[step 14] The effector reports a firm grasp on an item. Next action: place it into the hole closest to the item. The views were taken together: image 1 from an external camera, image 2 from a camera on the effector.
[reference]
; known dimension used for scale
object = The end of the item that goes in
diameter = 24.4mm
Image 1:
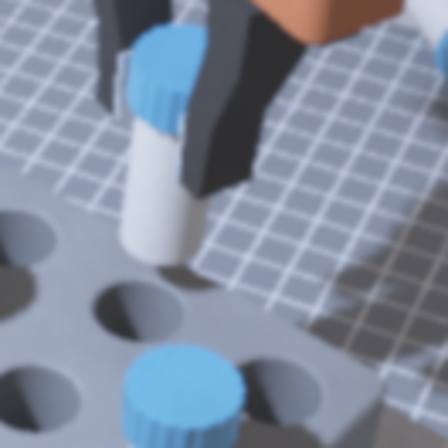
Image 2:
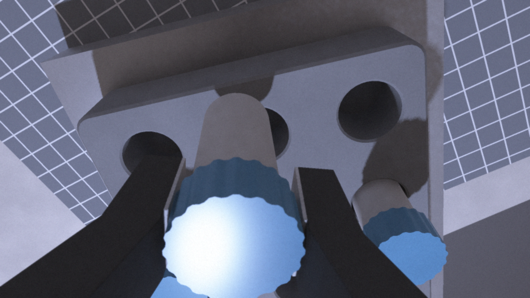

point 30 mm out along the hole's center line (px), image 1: [147, 231]
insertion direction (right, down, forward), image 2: [-0.02, -0.48, 0.88]
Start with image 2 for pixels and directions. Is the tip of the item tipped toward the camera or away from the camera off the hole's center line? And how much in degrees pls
0 degrees
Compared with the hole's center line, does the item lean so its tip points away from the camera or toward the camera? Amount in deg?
0 degrees
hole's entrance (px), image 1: [139, 309]
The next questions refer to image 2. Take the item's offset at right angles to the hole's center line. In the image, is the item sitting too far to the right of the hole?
No
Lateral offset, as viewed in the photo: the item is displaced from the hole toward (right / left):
Left
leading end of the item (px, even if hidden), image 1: [161, 238]
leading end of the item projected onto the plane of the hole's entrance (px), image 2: [238, 107]
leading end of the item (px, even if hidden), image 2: [236, 122]
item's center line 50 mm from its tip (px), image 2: [235, 204]
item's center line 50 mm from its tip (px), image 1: [181, 107]
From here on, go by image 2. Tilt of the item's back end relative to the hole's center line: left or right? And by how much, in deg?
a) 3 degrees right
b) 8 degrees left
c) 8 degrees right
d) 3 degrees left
a
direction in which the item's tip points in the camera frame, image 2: [-0.06, -0.48, 0.88]
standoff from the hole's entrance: 15.0 mm
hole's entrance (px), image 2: [258, 136]
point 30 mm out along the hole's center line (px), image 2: [258, 174]
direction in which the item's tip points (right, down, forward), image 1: [-0.02, 0.70, 0.71]
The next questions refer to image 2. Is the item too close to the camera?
Yes.
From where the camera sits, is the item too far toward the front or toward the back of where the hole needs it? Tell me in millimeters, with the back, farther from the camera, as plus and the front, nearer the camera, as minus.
-12.7 mm
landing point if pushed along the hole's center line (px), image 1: [157, 276]
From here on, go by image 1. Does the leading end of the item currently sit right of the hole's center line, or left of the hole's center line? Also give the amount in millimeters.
right, 4.2 mm
